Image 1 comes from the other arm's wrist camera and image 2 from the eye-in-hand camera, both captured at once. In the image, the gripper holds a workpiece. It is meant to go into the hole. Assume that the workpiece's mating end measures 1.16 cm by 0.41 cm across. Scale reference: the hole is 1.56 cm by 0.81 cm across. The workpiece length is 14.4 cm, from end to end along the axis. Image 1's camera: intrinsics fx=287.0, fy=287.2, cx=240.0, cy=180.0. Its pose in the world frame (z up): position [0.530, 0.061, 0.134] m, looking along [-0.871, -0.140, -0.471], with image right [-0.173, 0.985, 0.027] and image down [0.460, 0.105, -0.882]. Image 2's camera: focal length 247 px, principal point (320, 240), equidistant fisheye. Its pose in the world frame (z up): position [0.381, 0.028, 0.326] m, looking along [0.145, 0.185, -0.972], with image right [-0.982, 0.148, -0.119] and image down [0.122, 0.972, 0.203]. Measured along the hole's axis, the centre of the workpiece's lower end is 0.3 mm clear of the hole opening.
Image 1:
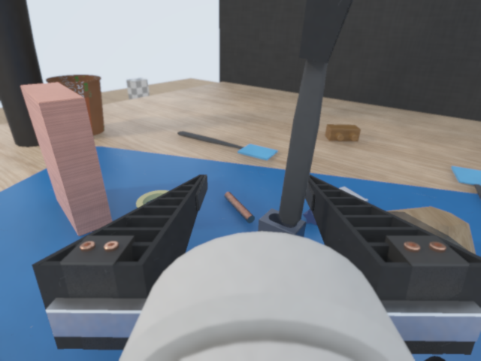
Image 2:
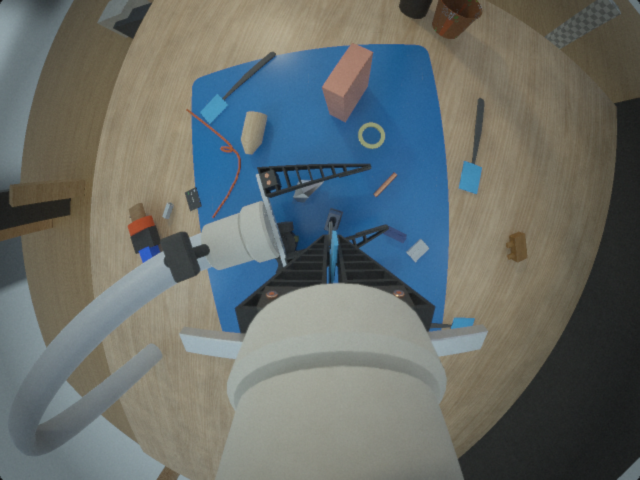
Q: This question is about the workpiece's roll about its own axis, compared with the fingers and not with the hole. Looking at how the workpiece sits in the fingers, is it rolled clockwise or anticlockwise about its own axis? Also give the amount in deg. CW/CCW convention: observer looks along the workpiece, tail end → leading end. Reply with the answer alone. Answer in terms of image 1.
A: clockwise, 5.8°
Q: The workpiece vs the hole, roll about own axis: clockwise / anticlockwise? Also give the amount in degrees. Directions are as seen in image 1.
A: anticlockwise, 11.6°
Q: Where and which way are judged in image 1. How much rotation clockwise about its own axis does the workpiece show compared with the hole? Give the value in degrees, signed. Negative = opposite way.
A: -11.6
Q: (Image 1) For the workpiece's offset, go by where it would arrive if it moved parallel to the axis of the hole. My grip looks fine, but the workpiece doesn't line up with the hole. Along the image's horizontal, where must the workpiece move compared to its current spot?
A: To the left of it.
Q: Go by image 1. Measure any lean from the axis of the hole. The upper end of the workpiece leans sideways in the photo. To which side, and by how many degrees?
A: Right, 2.1°
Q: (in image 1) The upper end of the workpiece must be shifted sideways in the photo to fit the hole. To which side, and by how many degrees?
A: Left, 2.1°
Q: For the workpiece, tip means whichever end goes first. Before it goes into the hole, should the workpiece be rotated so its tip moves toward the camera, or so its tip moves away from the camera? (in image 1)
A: It should be rotated so its tip moves away from the camera.
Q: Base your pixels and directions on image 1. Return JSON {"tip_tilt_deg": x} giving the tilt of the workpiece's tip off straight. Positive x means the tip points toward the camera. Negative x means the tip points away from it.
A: {"tip_tilt_deg": 4.9}
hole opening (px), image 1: (282, 220)
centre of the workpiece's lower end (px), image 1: (288, 222)
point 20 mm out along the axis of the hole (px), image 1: (286, 186)
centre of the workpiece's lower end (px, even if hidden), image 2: (330, 225)
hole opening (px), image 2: (332, 222)
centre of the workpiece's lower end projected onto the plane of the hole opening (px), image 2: (330, 225)
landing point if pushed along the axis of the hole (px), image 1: (288, 223)
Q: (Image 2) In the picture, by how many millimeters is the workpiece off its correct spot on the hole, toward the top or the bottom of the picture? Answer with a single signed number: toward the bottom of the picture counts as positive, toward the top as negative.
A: +3.4 mm
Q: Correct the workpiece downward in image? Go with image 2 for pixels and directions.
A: No
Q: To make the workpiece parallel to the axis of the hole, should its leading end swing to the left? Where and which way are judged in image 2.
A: no
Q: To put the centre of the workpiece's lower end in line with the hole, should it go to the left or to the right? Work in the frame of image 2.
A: right
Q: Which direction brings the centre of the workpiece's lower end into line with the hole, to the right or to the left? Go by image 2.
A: right
